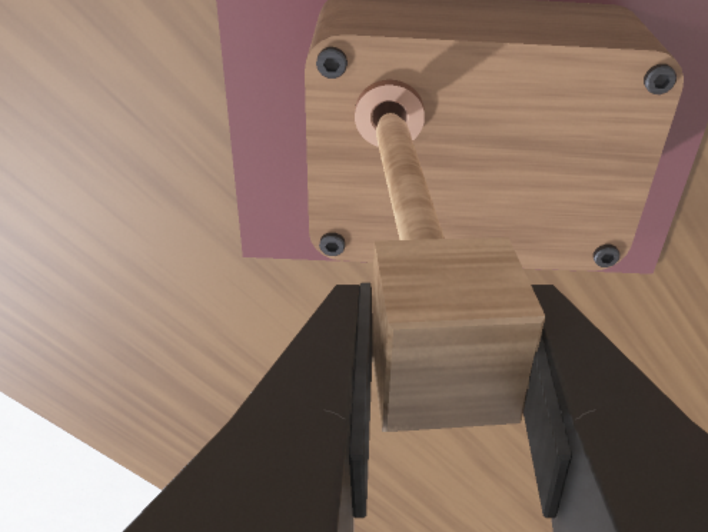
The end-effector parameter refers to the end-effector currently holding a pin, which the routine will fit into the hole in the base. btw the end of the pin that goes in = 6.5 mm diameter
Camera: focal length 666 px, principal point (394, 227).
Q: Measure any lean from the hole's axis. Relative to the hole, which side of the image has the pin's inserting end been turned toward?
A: Left
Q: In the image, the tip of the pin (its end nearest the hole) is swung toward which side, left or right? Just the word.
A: left
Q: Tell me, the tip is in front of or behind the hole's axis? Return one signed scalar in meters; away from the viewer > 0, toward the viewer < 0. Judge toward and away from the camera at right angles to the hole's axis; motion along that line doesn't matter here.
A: 0.000
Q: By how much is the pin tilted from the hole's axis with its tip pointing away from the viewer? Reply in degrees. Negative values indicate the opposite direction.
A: 2
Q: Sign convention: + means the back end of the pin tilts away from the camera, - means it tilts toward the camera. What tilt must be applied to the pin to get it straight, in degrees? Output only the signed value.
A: +2
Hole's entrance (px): (389, 117)
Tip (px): (389, 123)
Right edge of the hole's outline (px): (407, 118)
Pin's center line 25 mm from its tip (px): (407, 185)
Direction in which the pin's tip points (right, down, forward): [-0.12, -0.55, 0.83]
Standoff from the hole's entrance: 0.003 m
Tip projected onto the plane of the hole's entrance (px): (390, 117)
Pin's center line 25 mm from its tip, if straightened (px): (389, 191)
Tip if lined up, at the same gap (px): (389, 124)
